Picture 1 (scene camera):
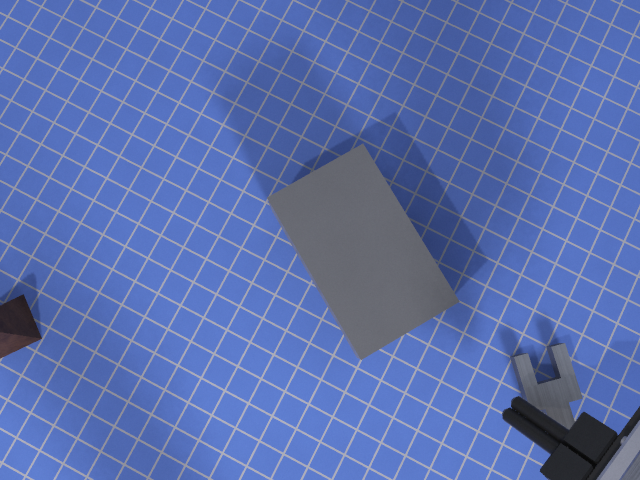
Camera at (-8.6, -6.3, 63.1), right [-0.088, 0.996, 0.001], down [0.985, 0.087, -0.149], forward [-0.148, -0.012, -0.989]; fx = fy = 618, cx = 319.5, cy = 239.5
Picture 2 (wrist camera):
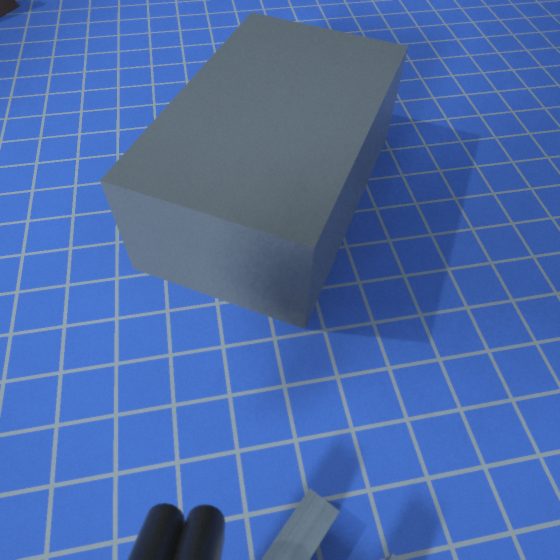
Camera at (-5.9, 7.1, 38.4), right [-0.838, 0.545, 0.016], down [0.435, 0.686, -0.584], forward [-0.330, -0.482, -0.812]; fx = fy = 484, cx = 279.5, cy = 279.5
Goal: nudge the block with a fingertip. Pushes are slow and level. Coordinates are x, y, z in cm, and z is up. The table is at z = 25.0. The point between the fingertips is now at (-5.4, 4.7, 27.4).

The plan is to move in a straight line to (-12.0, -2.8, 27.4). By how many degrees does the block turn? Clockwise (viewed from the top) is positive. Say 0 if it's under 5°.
0

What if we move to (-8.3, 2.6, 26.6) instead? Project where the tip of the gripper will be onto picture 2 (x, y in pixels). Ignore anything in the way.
(254, 384)
